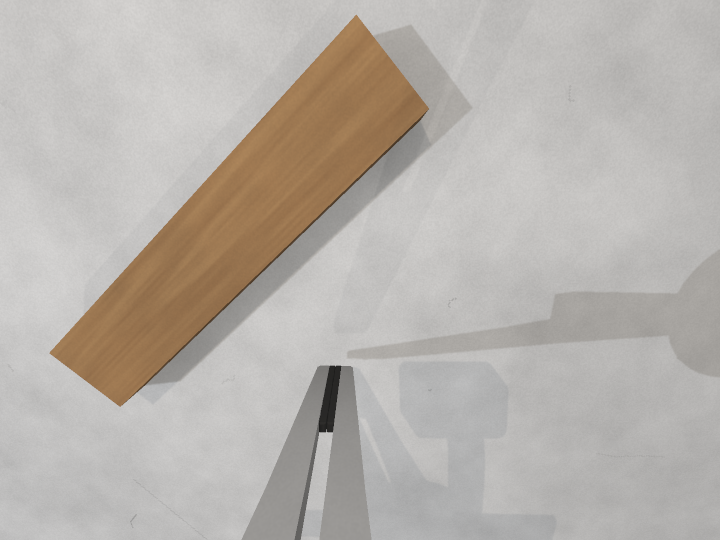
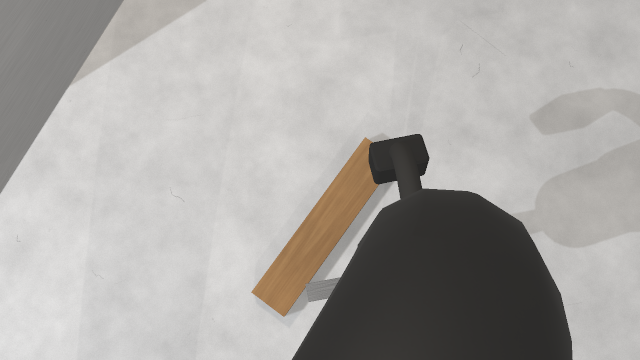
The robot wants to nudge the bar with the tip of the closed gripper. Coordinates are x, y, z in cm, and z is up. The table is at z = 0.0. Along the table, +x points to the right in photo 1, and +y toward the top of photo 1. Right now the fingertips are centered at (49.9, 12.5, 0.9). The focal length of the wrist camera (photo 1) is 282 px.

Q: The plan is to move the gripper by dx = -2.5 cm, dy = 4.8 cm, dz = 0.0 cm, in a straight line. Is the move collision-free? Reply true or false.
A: false
